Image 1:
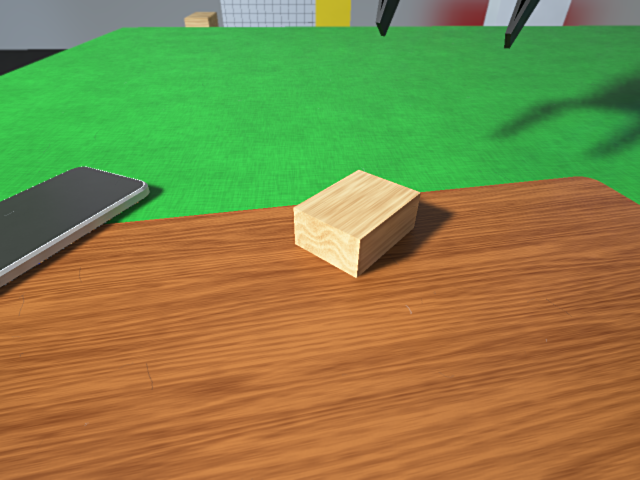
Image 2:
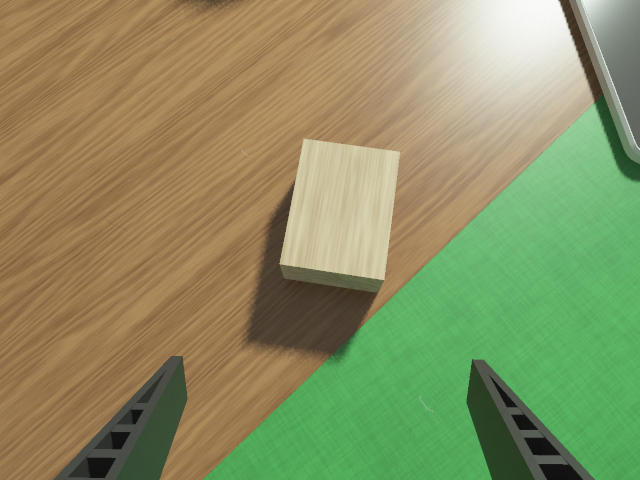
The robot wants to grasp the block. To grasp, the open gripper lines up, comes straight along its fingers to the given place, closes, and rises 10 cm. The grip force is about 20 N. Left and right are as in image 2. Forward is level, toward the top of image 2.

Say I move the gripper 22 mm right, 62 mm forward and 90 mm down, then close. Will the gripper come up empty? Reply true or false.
true

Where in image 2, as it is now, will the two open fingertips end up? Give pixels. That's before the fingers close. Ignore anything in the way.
(297, 247) and (451, 248)
